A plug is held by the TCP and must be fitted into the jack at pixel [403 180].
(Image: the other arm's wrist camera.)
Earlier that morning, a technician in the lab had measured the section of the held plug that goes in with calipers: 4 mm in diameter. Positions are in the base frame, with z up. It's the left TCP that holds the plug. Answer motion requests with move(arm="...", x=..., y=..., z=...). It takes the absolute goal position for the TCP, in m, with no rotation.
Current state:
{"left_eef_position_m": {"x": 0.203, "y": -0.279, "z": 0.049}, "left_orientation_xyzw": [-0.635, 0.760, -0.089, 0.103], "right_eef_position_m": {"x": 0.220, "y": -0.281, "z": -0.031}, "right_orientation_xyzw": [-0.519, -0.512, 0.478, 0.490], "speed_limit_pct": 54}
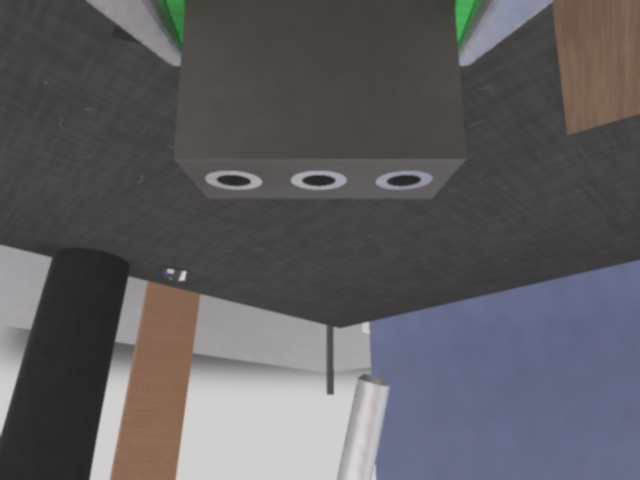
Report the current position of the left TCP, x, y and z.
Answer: {"x": 0.203, "y": -0.279, "z": 0.049}
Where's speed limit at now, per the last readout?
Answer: 54%
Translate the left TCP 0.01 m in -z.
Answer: move(arm="left", x=0.203, y=-0.279, z=0.039)
